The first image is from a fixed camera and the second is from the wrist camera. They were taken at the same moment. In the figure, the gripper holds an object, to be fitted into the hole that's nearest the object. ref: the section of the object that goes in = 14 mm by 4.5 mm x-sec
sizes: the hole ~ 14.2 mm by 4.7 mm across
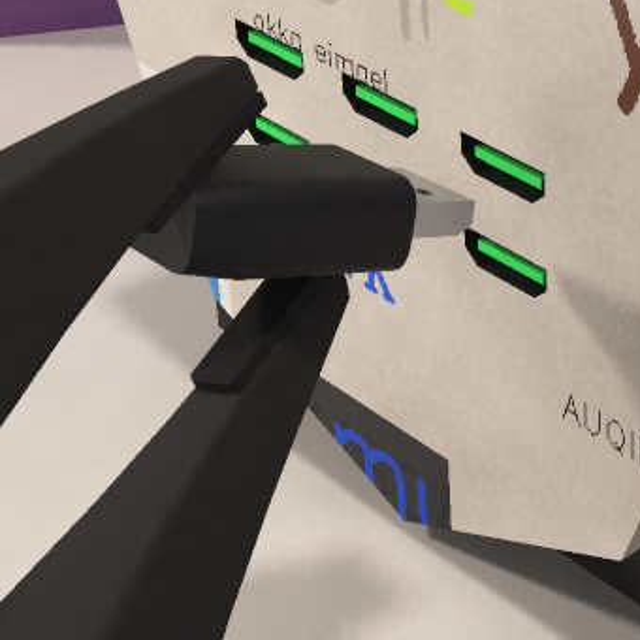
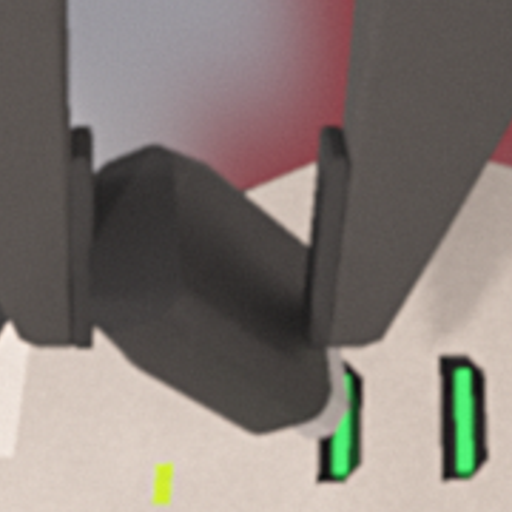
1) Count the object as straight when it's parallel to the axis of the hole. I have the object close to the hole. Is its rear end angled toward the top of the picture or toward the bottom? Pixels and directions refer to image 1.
Top
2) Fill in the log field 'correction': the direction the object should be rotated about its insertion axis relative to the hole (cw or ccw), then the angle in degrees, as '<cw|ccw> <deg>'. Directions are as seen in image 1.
cw 6
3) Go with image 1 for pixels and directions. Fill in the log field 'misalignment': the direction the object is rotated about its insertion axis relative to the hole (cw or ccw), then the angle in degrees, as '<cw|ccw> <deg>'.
ccw 6
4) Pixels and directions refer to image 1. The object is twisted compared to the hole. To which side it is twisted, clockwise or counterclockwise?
Counterclockwise
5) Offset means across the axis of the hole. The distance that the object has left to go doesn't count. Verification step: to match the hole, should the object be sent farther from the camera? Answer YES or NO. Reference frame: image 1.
YES
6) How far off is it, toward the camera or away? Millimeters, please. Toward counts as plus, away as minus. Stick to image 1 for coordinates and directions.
+0.6 mm
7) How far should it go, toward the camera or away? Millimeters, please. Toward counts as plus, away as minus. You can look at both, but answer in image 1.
-0.6 mm
